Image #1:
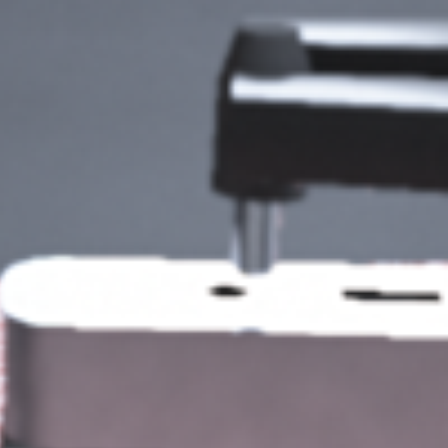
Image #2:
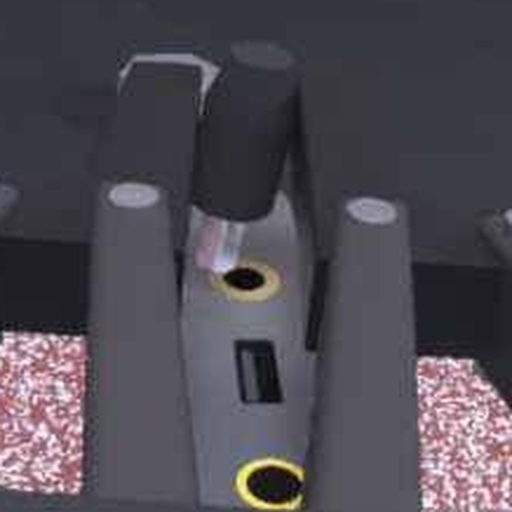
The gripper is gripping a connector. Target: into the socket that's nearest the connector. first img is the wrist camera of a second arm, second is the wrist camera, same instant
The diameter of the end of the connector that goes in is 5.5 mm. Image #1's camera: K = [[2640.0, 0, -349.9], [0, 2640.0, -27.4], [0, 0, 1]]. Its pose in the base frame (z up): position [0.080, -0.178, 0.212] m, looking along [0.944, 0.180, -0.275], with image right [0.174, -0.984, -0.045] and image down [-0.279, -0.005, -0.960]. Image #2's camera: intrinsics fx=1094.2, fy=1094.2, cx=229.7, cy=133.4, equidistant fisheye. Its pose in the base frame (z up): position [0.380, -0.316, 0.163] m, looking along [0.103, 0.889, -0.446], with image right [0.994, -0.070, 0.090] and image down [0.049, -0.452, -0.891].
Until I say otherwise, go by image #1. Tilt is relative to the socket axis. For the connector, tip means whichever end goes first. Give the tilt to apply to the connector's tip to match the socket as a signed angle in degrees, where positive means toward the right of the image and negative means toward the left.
+3°
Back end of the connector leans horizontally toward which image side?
Right
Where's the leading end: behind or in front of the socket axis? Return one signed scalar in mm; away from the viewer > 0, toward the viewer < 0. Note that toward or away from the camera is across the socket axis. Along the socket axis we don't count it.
-4.5
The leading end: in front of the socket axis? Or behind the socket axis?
in front
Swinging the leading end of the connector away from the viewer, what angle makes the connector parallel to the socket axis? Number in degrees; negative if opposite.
+6
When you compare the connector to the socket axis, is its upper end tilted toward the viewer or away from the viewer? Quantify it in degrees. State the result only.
6° away
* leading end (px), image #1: [252, 275]
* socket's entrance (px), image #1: [226, 291]
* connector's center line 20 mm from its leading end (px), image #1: [263, 120]
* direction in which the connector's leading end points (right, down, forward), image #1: [-0.02, 0.98, 0.19]
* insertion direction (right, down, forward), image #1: [0.05, 0.96, 0.28]
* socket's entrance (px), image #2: [244, 279]
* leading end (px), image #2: [214, 264]
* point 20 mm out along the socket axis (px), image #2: [259, 152]
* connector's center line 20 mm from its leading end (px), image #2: [243, 137]
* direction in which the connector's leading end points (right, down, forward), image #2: [-0.19, 0.86, 0.48]
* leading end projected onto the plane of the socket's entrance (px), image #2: [212, 290]
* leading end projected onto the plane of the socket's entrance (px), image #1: [252, 307]
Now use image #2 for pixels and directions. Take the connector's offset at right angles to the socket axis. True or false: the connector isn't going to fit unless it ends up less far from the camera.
False
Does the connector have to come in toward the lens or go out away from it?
out
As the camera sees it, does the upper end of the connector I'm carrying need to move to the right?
No
